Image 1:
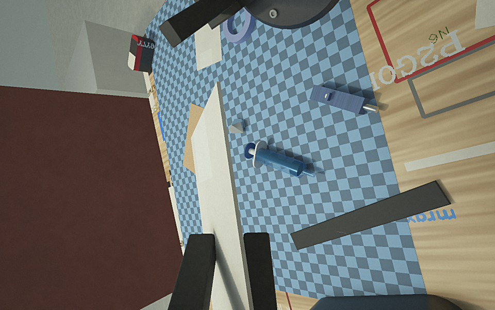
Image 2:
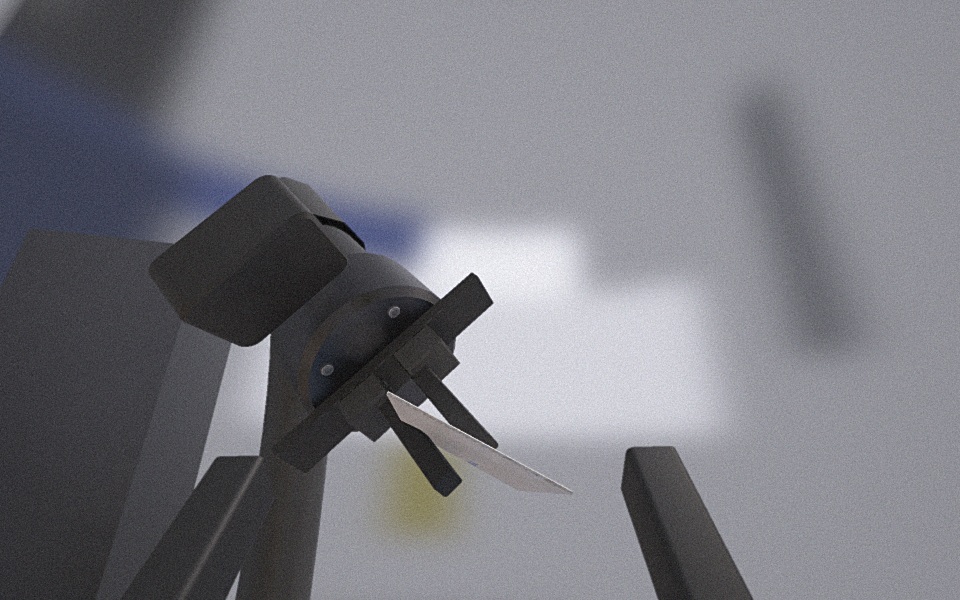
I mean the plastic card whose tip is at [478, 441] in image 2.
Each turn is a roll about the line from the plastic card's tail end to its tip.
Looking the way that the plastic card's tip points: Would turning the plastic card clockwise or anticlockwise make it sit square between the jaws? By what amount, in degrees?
Anticlockwise, 20°
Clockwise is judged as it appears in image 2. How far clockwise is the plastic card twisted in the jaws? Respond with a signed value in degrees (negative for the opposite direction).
-20
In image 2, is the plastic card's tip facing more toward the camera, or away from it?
Toward
